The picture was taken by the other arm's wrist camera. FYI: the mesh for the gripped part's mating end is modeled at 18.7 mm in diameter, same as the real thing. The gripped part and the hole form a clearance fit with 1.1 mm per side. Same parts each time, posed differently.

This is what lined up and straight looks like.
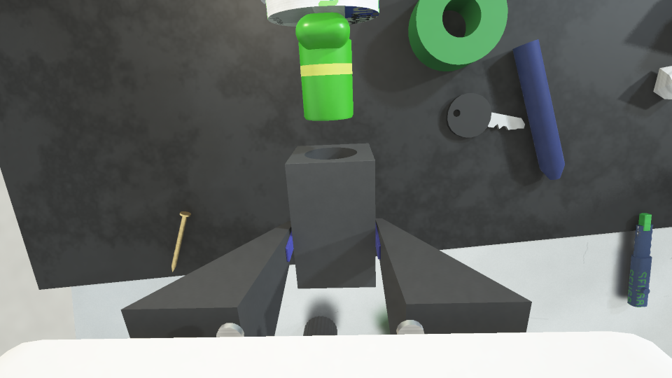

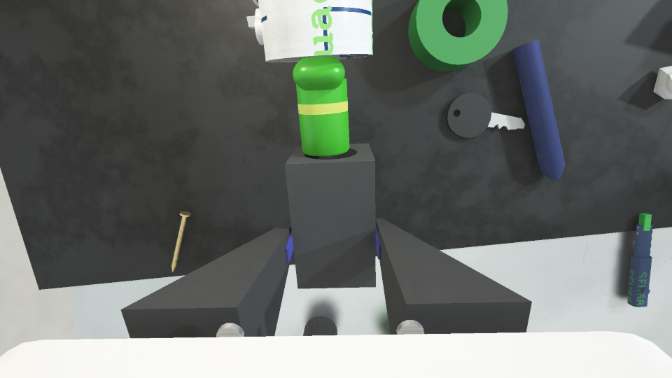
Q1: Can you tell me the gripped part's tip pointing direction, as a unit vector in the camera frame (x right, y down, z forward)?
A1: [0.06, 0.94, 0.34]
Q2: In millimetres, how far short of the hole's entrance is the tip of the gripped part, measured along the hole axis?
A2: 0.9 mm

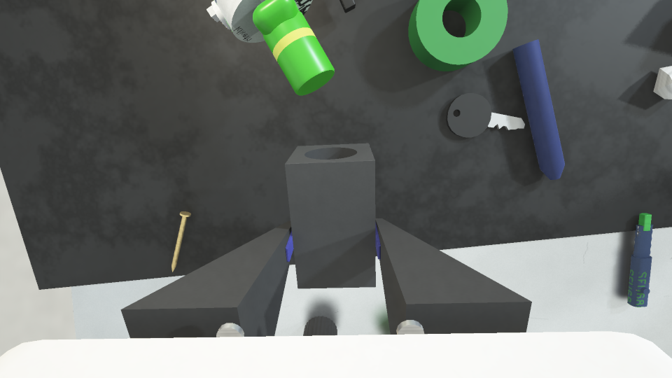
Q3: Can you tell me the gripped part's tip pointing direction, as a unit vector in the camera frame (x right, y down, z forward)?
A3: [0.50, 0.86, 0.02]
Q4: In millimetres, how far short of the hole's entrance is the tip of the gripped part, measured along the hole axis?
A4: 26.4 mm
